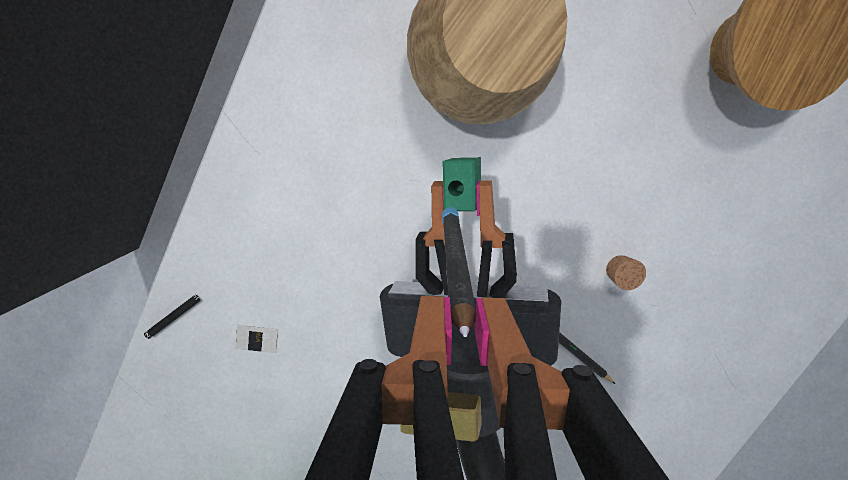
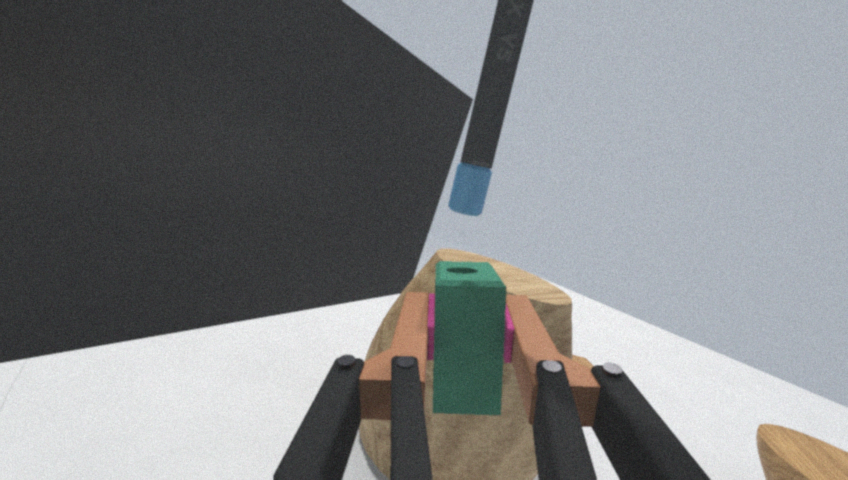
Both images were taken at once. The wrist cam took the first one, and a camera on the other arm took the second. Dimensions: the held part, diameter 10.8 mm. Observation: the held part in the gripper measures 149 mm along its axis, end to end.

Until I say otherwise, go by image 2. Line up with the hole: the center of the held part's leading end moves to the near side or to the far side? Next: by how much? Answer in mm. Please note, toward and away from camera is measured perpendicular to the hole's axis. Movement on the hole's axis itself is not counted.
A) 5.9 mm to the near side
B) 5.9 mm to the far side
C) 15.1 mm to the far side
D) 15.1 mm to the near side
C
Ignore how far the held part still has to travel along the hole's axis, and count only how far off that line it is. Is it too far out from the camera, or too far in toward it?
Too far in toward the camera, 15.1 mm.
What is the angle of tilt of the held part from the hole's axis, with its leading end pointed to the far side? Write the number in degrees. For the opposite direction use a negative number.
4
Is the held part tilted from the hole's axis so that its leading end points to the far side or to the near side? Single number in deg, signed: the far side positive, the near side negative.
4
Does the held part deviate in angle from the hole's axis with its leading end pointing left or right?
left
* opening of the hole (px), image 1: (455, 188)
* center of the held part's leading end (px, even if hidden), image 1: (450, 214)
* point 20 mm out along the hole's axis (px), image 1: (451, 192)
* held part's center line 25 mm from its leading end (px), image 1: (451, 225)
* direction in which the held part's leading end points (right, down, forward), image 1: [0.03, -0.32, 0.95]
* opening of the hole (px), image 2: (461, 270)
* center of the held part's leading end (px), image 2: (464, 212)
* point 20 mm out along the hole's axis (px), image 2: (463, 213)
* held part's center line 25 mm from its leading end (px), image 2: (483, 131)
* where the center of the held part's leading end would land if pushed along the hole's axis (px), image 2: (462, 279)
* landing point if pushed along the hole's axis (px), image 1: (455, 209)
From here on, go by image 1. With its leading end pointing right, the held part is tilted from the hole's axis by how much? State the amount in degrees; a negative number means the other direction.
-12
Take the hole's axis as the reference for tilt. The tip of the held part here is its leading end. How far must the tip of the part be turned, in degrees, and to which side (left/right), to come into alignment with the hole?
12 degrees, right
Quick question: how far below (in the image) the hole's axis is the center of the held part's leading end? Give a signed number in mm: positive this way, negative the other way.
15.1
